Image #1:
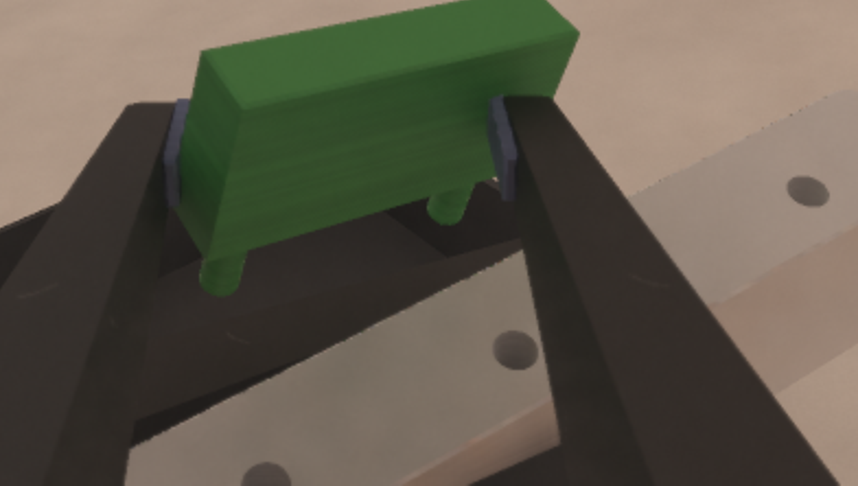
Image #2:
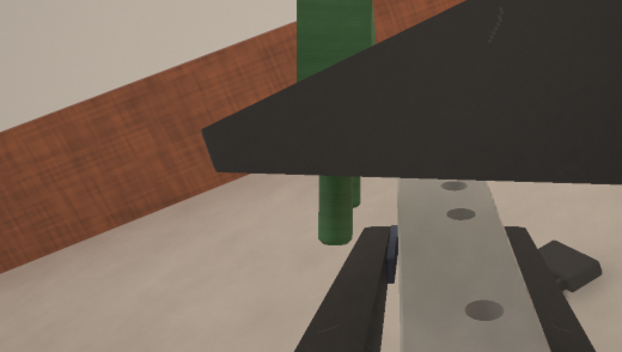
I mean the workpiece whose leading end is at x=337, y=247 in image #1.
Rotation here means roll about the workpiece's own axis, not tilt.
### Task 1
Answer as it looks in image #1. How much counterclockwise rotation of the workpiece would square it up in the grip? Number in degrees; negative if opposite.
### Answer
-31

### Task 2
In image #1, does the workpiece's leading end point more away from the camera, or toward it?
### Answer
away

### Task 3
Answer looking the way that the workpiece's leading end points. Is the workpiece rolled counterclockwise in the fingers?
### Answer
yes

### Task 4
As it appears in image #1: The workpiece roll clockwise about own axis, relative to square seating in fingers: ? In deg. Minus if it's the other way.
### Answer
-31
